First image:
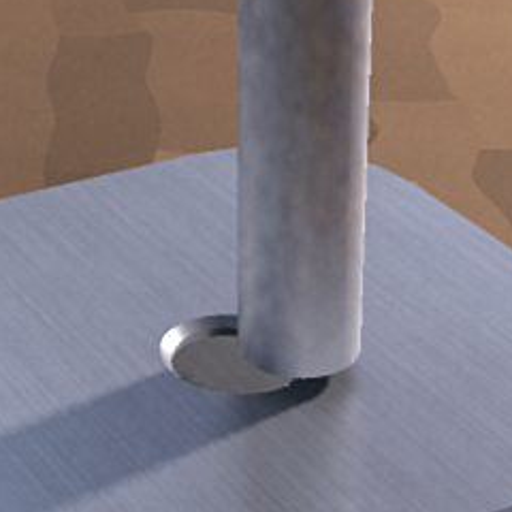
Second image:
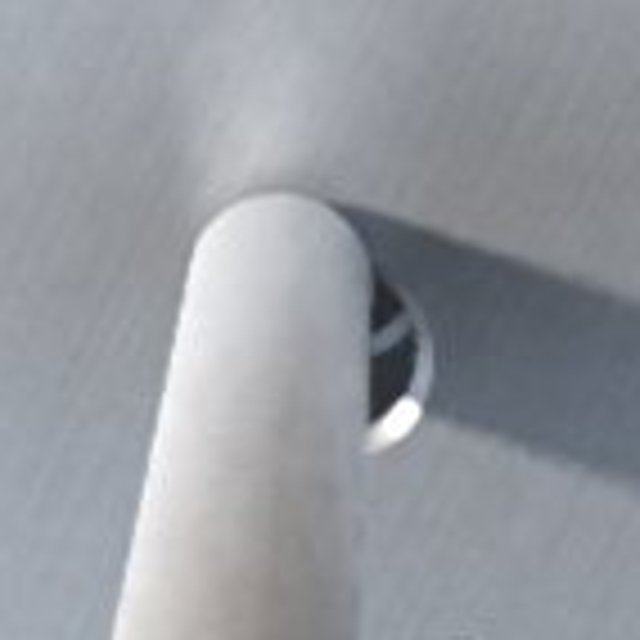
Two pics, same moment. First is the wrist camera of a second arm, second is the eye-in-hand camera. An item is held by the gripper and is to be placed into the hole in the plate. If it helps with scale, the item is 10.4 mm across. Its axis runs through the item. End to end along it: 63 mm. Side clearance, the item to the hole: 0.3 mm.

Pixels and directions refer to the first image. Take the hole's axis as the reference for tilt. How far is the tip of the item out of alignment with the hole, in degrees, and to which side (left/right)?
4 degrees, right
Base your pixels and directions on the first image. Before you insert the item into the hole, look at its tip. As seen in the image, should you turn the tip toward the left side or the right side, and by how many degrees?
The left side, 4 degrees
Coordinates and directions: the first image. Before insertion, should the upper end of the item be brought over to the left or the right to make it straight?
right
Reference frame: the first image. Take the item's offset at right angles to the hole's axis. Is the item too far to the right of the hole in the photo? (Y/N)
Y
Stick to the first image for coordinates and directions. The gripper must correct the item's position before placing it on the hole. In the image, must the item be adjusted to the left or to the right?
To the left
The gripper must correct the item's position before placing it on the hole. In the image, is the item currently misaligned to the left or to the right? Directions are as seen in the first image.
To the right
